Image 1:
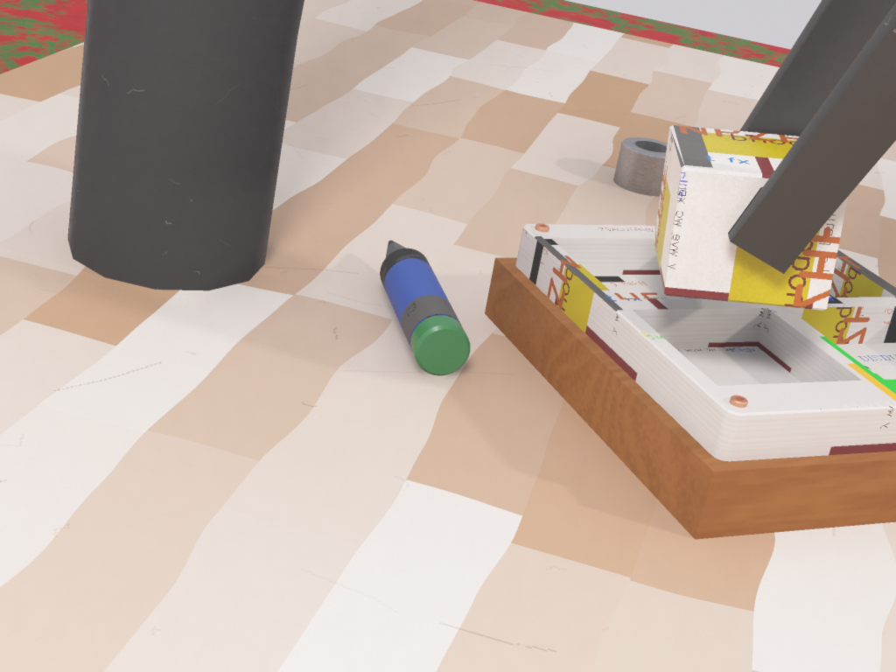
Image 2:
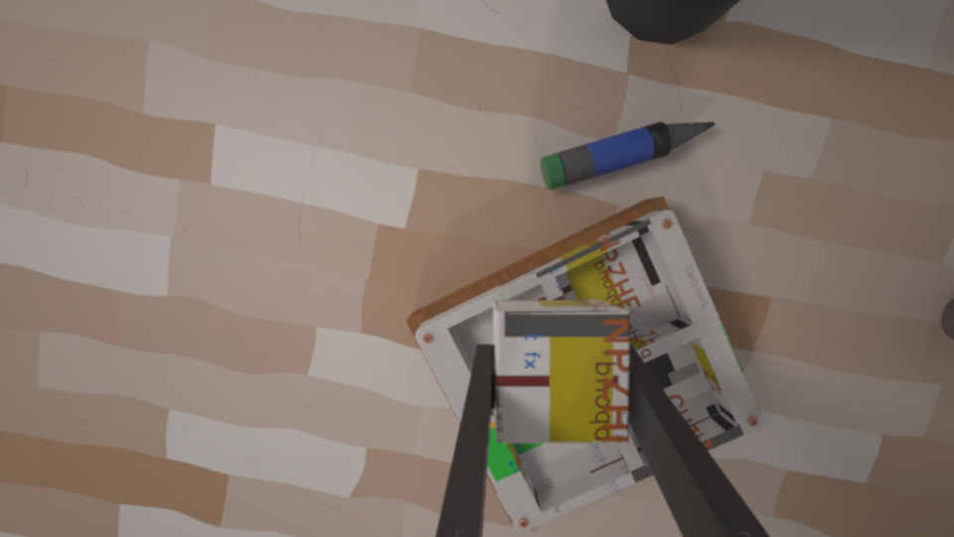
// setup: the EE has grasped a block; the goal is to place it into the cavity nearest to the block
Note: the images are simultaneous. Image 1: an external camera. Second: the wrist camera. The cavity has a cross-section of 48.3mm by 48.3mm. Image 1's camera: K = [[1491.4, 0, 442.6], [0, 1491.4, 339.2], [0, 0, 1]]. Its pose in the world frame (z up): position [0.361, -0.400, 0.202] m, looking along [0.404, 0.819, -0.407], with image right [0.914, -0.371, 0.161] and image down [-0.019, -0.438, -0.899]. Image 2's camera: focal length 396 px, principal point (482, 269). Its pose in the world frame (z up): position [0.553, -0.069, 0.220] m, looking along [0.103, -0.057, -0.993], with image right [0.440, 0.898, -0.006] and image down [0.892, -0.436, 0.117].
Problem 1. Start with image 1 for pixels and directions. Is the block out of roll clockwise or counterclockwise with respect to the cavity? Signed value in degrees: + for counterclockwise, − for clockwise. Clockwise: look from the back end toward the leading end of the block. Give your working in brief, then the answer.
Across its leading end, its midline runs from (661, 268) to (810, 282)
Matched to the cavity, that would run from (671, 280) to (797, 270)
So it's rolled about 26° clockwise
Answer: -26
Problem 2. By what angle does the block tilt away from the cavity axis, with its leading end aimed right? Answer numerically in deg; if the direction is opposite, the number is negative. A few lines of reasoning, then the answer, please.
Leading end at (735, 275)
30 mm back along its center line: (751, 176)
If it were straight, that would be at (761, 177)
The difference has a component of 9.5 px left
At about 3.61 px/mm, that's 9.5 / 3.61 = 2.6 mm
Its back end leans asin(2.6 / 30) = 5° that way, so its leading end points right
Answer: 5
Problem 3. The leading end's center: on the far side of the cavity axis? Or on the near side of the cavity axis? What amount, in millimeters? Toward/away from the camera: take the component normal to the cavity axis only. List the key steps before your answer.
Image 1: leading end at (735, 275), cavity at (744, 344)
Image 2: leading end at (545, 352), cavity at (516, 351)
Let g be the gap along the axis, d the offset away from image 1's camera, and s the offset to the right in image 1
s ≈ -7.4 mm
In image 1 it looks 18.6 mm out along the axis: 0.93 g + 0.37 d = 18.6
In image 2 it looks 12.1 mm across the axis (right is positive): 0.9 d - 0.43 s = 12.1
Solving: g = 16.1 mm, d = 9.9 mm
Answer: 9.9 mm to the far side
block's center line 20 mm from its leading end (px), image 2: (554, 364)
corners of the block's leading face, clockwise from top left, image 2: (495, 301), (596, 301), (595, 401), (495, 401)
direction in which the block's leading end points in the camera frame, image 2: [0.00, -0.03, 1.00]
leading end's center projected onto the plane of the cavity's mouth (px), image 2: (540, 340)
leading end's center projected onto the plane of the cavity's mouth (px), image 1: (722, 325)
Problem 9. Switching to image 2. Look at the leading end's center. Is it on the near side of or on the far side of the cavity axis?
near side
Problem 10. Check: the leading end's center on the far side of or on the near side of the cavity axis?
near side
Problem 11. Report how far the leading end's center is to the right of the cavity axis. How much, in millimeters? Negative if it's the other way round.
12.3
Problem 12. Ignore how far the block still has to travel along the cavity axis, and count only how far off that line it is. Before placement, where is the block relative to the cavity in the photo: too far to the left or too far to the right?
It's too far to the right.
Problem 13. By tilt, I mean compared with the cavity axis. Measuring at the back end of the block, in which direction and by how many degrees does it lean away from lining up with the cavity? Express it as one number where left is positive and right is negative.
-2°
